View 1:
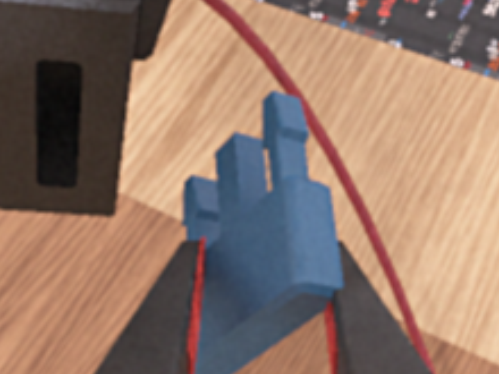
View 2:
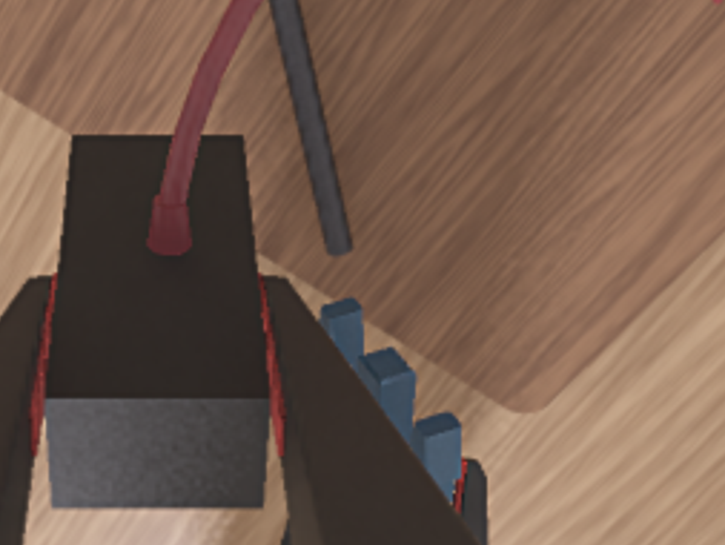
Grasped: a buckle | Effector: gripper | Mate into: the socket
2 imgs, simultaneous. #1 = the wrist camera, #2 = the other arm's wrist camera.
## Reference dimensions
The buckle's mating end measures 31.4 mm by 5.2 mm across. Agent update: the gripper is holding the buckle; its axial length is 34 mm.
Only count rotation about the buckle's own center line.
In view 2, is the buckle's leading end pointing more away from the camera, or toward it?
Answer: toward
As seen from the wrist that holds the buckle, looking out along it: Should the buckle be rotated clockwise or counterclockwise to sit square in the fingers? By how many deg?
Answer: counterclockwise, 31.5°
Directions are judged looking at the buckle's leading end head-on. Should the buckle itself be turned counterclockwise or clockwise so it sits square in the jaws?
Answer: clockwise
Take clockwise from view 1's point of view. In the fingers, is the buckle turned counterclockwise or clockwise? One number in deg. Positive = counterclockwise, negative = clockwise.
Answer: -31.5
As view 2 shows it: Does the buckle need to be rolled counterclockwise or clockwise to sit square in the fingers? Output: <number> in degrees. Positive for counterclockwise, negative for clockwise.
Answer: -31.5
